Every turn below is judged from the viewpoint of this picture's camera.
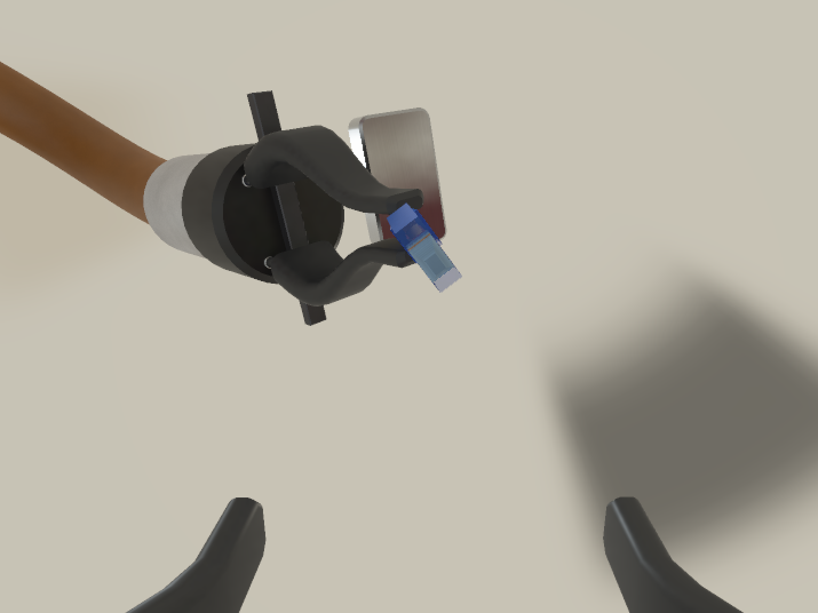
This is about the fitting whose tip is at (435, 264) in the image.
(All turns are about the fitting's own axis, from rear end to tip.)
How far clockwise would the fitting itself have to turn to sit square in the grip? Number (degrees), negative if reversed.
+27
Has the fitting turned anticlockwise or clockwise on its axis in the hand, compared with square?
Anticlockwise
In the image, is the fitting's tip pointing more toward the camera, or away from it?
Toward
